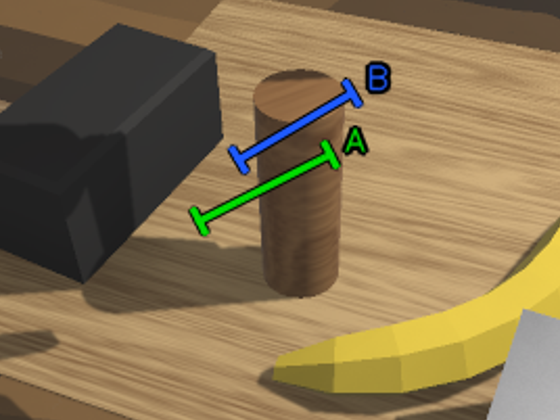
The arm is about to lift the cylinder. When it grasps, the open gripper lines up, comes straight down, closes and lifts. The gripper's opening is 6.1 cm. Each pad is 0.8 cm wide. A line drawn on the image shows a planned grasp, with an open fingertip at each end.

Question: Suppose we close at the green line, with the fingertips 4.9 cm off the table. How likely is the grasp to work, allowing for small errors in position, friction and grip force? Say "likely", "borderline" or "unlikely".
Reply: likely
